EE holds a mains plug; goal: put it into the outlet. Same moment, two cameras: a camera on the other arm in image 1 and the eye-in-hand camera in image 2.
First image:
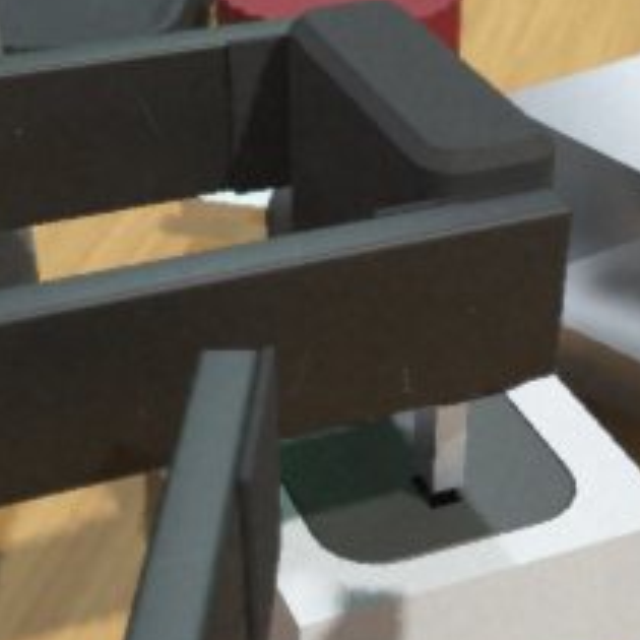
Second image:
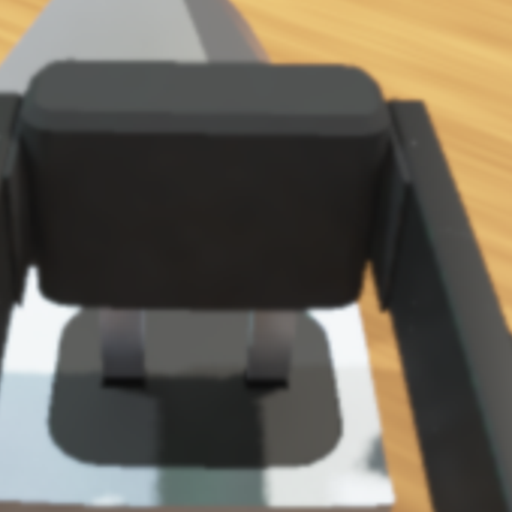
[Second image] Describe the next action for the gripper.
It's lined up and straight, so slide it straight in.
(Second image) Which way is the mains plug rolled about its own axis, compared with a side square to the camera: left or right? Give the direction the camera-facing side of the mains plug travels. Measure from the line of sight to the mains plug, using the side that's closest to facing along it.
right
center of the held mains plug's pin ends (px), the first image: (402, 428)
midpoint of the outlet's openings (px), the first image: (401, 439)
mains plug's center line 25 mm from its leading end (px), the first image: (407, 262)
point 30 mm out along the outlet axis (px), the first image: (406, 240)
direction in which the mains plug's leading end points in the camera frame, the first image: [-0.02, 0.83, 0.55]
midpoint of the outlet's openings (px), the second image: (195, 379)
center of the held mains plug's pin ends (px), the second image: (195, 370)
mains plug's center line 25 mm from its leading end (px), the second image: (200, 245)
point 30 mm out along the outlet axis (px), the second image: (201, 228)
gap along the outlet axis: 2 mm
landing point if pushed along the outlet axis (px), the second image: (195, 378)
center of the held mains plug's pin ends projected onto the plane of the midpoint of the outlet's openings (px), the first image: (402, 439)
